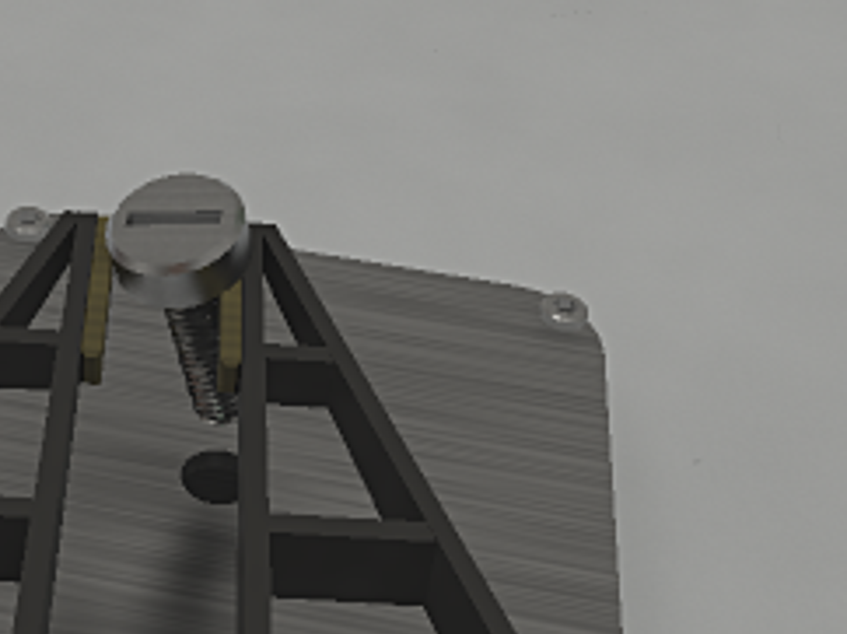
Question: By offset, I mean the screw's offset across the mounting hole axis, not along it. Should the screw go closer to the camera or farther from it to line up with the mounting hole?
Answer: Closer

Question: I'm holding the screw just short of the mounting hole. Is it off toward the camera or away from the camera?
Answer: It's off away from the camera.

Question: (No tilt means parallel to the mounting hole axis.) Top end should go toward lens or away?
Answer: away

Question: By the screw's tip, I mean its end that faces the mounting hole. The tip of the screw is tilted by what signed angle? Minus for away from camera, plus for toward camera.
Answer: -10°

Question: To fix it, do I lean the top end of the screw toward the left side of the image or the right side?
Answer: Right side

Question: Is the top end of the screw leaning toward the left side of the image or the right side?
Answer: Left side

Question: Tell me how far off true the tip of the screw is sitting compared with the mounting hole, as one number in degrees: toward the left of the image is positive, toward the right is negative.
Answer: -14°
